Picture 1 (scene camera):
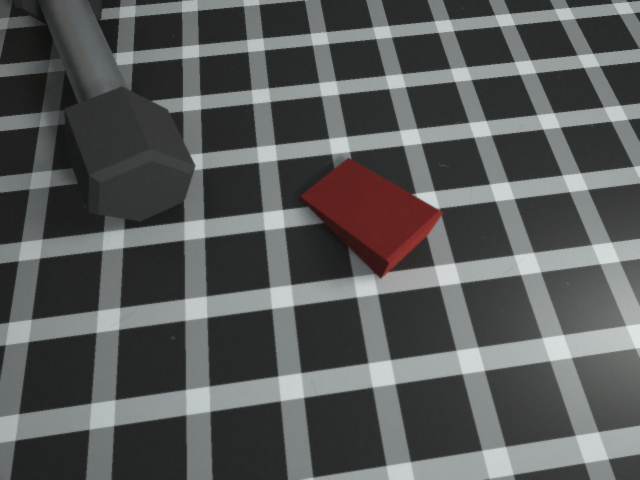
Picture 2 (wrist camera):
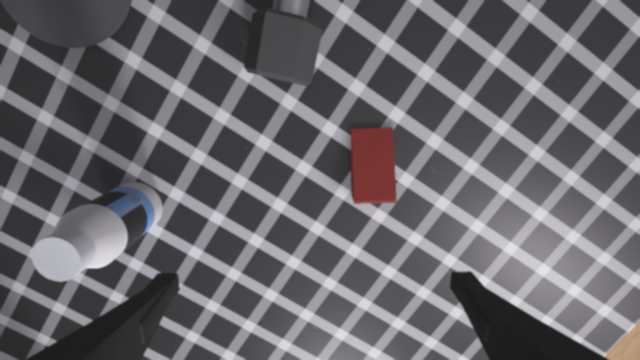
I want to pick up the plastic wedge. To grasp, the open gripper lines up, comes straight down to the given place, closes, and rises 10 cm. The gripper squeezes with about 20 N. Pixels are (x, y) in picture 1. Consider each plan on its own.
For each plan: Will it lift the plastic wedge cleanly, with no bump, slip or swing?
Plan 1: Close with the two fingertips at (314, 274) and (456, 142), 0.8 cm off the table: Yes.
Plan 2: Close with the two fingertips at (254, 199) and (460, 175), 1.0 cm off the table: No.
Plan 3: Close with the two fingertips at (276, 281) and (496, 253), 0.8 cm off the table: No.
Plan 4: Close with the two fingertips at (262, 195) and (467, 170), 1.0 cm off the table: No.
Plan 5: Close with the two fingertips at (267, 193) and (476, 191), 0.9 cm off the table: No.
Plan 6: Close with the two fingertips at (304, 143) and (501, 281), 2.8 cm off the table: No.
